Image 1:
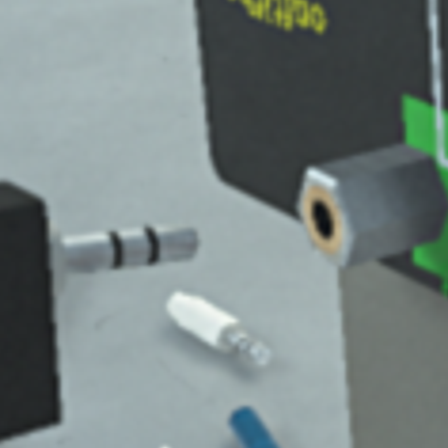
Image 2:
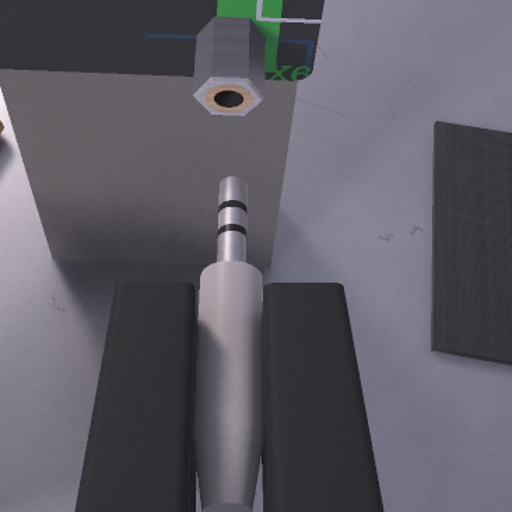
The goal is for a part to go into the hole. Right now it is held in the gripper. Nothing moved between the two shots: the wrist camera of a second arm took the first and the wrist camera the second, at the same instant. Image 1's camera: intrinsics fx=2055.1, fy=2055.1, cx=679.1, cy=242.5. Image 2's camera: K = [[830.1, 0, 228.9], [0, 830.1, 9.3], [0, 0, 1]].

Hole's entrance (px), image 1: (323, 219)
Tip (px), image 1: (192, 240)
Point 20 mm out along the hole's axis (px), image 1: (134, 272)
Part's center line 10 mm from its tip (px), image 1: (91, 253)
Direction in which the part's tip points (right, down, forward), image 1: [0.75, -0.11, 0.66]
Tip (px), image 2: (233, 181)
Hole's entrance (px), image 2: (228, 98)
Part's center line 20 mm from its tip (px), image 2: (230, 326)
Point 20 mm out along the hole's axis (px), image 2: (223, 228)
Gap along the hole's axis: 14.5 mm
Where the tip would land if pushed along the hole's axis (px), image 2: (236, 91)
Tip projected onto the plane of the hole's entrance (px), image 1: (326, 203)
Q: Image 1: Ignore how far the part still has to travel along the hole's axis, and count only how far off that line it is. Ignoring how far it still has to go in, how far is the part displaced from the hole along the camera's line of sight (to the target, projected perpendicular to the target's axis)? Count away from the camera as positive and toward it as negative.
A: -1.7 mm
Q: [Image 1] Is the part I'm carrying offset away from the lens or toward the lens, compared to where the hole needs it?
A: It's offset toward the lens.
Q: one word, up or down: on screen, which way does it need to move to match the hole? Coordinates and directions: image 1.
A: down
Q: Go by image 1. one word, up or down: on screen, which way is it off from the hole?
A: up
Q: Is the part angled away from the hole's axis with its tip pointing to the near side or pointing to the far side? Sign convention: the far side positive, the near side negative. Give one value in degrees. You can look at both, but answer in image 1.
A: 4
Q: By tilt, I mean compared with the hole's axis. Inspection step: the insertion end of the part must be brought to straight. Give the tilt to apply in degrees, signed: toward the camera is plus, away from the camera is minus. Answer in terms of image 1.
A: 4°
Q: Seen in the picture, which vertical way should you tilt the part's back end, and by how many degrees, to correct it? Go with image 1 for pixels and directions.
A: Down, 7°
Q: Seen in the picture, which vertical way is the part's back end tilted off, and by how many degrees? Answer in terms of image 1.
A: Up, 7°
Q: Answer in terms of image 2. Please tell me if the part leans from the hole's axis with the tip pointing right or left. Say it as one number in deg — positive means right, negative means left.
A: -1
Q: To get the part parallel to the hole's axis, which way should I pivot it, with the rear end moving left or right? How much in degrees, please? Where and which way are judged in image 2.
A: 1° left
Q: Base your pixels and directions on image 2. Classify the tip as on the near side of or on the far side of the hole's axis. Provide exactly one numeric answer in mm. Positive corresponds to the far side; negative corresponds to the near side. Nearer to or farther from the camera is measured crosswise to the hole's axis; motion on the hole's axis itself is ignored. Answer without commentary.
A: -1.9
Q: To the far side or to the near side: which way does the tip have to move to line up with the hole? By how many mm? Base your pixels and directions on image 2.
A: 1.9 mm to the far side
